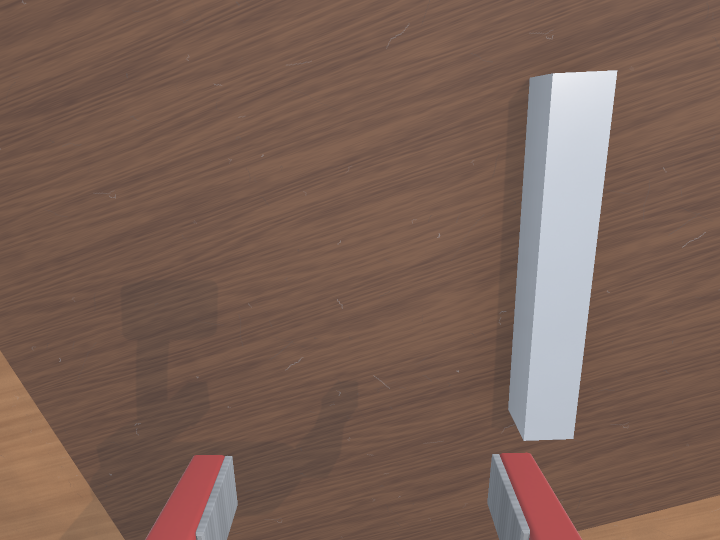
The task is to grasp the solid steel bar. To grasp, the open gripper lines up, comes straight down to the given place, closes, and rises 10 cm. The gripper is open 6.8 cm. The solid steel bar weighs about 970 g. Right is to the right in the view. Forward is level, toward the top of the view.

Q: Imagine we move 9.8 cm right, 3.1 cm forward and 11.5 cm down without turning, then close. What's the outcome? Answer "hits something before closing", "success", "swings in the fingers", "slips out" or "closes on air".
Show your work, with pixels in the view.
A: Open fingertips: (495, 248) and (637, 247)
Their height above the table: 1.5 cm
Way in: clear.
The fingers overlap it by 1.2 cm from their tips.
Width at the pads: 2.5 cm
Once gripped, the pads press on it head-on.
Weight: about 970 g
Center of mass: (553, 270), 1.2 cm horizontally from the middle of where it's gripped
The pads can hold that.
Answer: success

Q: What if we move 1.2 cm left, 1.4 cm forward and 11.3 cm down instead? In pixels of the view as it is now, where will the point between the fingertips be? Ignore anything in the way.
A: (335, 282)

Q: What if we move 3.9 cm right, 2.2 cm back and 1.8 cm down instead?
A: (485, 494)

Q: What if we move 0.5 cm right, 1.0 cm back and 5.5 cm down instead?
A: (374, 393)

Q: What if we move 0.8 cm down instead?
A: (362, 458)

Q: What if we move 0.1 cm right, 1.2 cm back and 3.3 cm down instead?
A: (366, 434)

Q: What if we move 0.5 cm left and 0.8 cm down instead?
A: (344, 458)

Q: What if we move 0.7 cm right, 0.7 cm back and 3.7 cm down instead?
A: (380, 416)

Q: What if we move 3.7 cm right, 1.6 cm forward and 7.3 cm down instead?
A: (452, 314)
